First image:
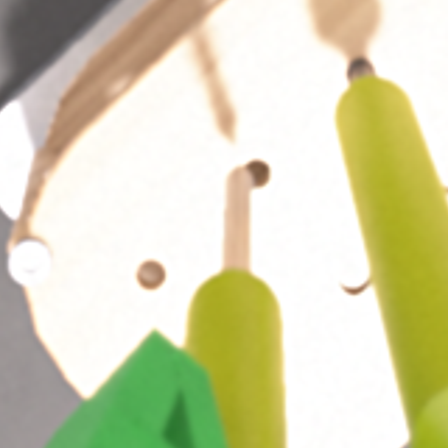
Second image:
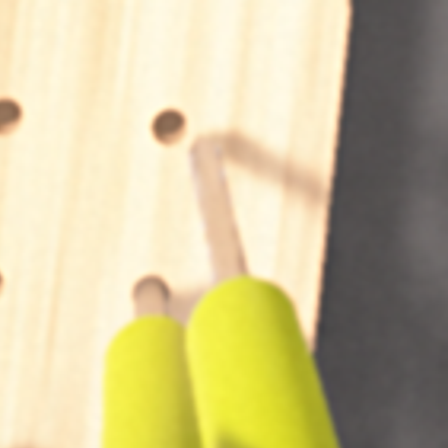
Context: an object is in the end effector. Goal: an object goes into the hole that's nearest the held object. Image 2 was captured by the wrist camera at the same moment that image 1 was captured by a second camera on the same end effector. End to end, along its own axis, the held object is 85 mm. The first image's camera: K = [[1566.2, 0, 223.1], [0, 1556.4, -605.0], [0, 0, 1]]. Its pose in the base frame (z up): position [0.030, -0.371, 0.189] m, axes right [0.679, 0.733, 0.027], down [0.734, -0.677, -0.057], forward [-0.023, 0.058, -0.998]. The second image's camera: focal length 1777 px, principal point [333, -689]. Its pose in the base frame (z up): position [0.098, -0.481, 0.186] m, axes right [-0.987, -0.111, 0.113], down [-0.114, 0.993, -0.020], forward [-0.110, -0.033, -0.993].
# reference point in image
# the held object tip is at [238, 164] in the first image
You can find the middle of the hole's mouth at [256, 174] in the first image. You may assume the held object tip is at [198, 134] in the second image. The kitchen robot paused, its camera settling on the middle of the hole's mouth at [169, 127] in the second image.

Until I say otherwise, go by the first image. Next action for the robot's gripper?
Tilt the object's back end 2 degrees right and 3 degrees to the far side, pivoting on its tip. Shift the object 1.7 mm right and 1.9 mm to the far side. Then guide it straight in.

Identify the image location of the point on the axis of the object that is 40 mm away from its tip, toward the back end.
[233, 373]

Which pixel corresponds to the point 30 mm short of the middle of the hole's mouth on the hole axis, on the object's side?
[274, 335]

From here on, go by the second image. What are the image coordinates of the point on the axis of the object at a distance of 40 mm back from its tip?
[260, 402]

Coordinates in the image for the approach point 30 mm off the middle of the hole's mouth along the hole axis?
[177, 309]

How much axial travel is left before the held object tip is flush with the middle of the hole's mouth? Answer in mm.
1.7 mm

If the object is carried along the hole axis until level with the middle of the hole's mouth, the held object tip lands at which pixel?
[197, 125]

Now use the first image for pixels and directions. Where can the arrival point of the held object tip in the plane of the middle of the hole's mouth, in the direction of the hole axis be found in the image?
[237, 157]

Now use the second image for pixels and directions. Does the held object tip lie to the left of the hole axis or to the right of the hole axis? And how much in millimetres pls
Right, 2.5 mm
